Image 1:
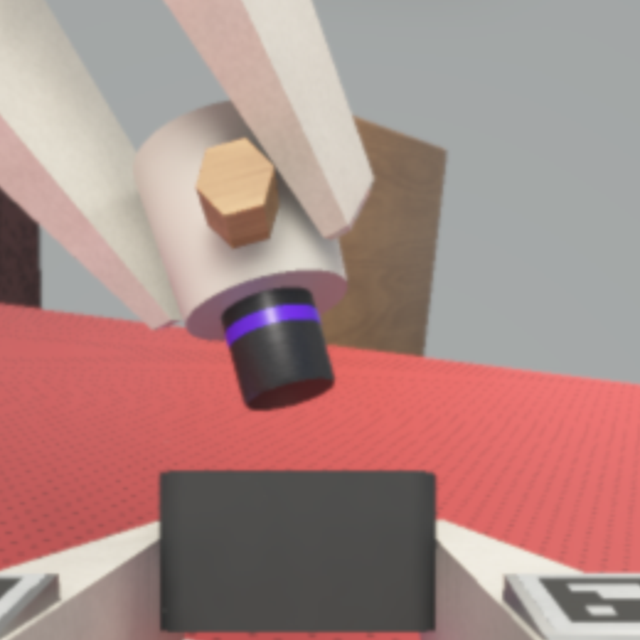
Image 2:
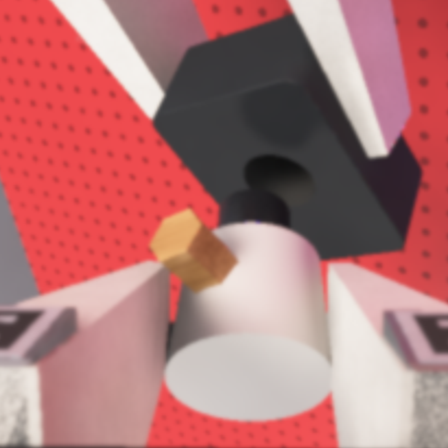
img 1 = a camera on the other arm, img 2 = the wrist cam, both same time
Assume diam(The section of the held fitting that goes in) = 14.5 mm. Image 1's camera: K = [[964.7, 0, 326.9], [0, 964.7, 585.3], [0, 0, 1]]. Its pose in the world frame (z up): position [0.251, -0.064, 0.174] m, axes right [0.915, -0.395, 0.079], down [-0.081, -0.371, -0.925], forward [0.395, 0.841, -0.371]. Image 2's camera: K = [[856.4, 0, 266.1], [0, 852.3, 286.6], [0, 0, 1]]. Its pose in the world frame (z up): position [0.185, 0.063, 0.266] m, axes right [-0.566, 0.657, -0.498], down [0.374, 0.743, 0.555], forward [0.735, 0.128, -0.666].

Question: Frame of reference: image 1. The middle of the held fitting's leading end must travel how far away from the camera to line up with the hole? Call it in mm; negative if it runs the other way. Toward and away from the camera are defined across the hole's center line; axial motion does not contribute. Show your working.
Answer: Image 1: leading end at [290, 395], hole at [298, 483]
Image 2: leading end at [254, 212], hole at [279, 181]
Let g be the gap along the axis, d the offset away from image 1's camera, and s the offset to the right in image 1
s ≈ -1.2 mm
In image 1 it looks 13.4 mm out along the axis: 1.0 g - 0.08 d = 13.4
In image 2 it looks -2.5 mm across the axis (right is positive): 0.72 d - 0.69 s = -2.5
Solving: g = 13.0 mm, d = -4.6 mm
Answer: 4.6
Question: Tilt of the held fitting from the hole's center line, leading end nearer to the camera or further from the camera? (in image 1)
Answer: nearer
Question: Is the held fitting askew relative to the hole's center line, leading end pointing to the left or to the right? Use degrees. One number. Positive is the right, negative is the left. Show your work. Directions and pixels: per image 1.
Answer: Leading end at [290, 395]
30 mm back along its center line: [240, 209]
If it were straight, that would be at [290, 195]
The difference has a component of 51.0 px to the left
At about 6.58 px/mm, that's 51.0 / 6.58 = 7.8 mm
Its tail end leans asin(7.8 / 30) = 15° that way, so its leading end points to the right
Answer: 15
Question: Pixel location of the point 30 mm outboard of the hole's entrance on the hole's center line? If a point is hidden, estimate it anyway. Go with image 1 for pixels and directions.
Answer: [298, 291]
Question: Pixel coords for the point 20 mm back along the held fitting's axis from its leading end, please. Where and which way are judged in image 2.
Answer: [252, 293]
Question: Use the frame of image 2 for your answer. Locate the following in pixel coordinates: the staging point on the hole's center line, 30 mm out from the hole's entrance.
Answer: [237, 295]
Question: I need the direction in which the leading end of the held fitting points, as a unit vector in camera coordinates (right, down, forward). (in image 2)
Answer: [0.01, -0.80, 0.60]
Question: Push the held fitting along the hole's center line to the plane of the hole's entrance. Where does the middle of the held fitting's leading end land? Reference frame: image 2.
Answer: [272, 165]
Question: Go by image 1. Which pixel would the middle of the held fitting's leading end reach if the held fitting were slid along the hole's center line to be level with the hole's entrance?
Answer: [290, 481]
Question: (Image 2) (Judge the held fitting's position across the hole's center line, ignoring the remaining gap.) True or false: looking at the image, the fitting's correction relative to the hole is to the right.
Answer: True
